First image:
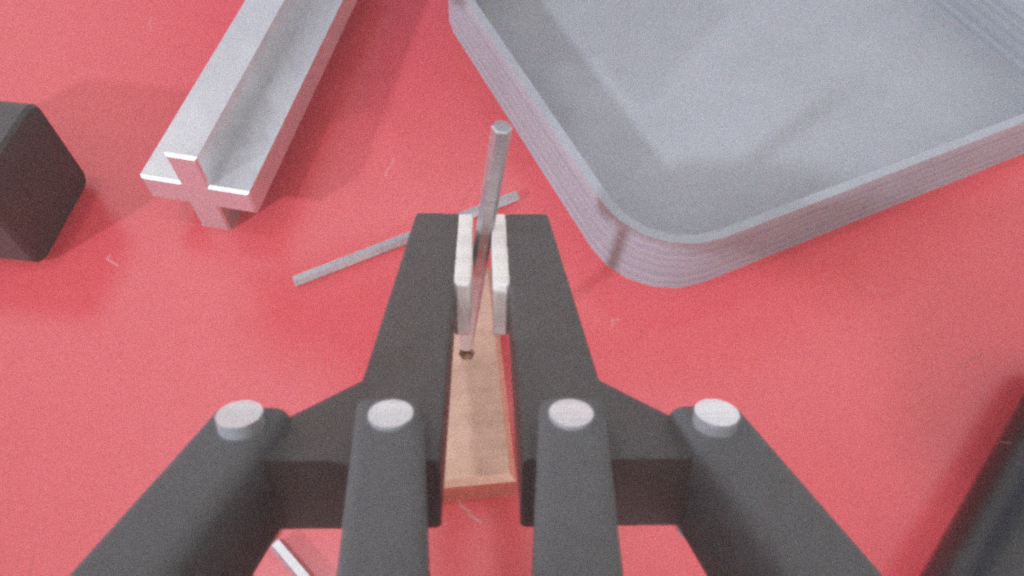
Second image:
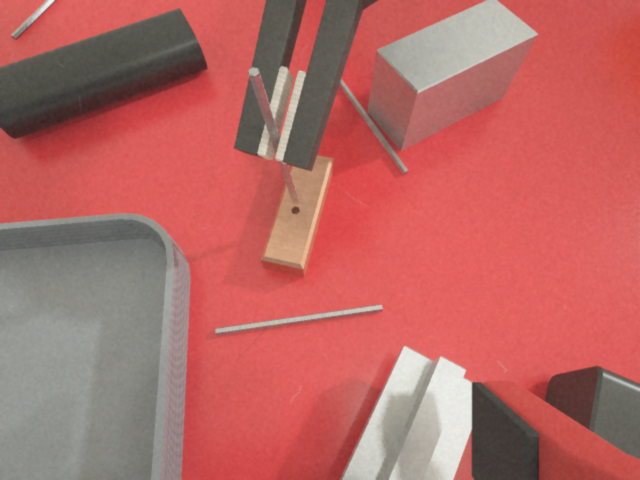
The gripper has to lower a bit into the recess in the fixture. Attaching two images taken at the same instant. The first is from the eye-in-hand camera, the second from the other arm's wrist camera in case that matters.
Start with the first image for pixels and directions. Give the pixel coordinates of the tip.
(465, 345)
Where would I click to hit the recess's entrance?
(466, 353)
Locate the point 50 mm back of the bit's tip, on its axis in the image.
(491, 189)
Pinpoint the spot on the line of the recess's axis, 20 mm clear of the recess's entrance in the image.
(465, 306)
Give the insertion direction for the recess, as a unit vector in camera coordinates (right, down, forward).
[-0.04, 0.54, 0.84]
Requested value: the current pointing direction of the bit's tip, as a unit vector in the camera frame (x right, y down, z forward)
[-0.13, 0.56, 0.81]
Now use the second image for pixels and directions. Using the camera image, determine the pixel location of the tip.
(295, 201)
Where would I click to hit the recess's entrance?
(295, 210)
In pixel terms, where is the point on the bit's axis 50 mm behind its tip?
(266, 110)
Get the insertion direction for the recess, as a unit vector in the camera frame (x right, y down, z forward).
[0.01, 0.42, 0.91]
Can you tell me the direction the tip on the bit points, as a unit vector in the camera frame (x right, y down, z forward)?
[0.11, 0.42, 0.90]
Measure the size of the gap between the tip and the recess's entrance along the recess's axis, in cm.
0.5 cm
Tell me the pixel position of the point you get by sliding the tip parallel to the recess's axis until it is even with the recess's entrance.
(296, 208)
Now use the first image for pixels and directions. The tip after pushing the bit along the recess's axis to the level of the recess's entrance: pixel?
(466, 357)
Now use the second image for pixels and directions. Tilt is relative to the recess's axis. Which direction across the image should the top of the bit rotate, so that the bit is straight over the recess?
Right
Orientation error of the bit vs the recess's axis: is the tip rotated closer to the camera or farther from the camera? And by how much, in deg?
Closer, 0.9°
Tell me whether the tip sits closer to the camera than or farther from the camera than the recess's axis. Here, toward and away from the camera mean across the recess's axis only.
Farther
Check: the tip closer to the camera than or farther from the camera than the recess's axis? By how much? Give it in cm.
Farther, 0.1 cm
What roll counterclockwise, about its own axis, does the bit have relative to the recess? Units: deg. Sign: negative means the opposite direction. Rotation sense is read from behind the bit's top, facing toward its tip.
-5.1
